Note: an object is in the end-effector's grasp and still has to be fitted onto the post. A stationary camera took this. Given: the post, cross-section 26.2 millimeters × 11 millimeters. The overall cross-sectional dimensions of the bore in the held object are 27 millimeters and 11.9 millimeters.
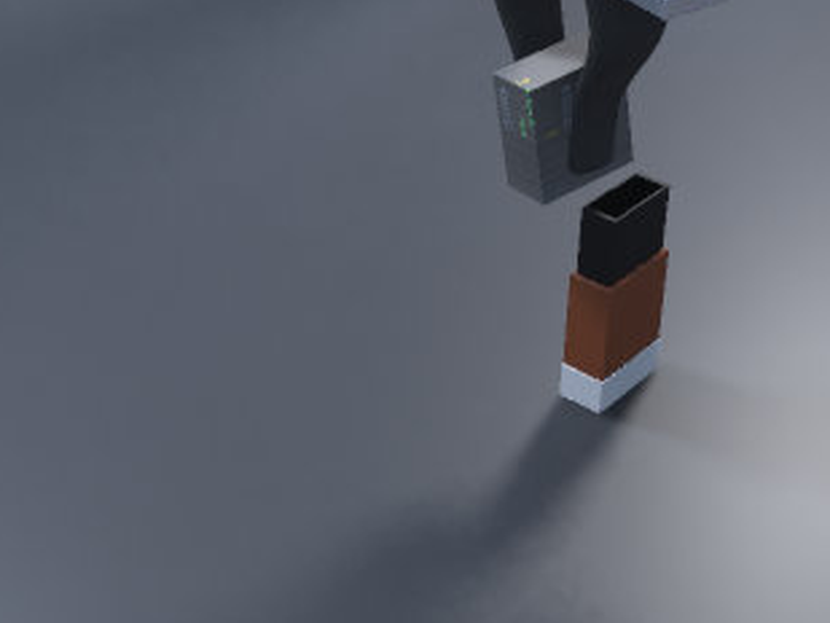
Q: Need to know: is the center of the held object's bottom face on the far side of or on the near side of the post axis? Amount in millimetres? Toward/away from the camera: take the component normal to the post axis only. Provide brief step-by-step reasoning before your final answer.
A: Leading end at (571, 174), post at (626, 196)
Gap along the axis ≈ 3.4 mm
Pushed straight on, it lands at (570, 184)
Its miss has a component of 6.9 px to the far side
Scale that way ≈ 1.87 px/mm
Offset = 6.9 / 1.87 = 3.7 mm
So: 3.7 mm to the far side
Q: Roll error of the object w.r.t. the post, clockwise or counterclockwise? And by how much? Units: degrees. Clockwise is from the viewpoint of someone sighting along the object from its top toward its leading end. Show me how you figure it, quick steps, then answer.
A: Across its leading end, its midline runs from (526, 196) to (615, 152)
Matched to the post, that would run from (537, 201) to (604, 148)
So it's rolled about 15° clockwise
So: 15 degrees clockwise
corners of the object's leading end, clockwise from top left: (508, 186), (596, 143), (633, 161), (544, 206)
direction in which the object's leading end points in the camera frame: [0.13, 0.81, 0.58]
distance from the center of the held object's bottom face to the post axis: 15.9 mm
